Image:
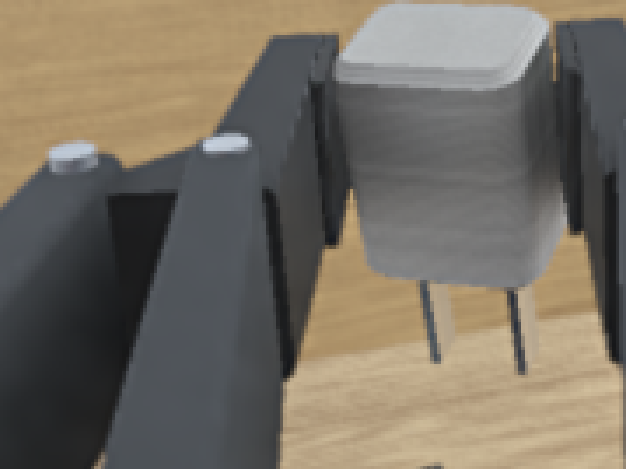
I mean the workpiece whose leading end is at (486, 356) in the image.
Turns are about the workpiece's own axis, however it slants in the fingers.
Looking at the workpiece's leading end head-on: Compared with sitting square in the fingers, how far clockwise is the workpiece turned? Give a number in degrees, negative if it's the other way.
-19
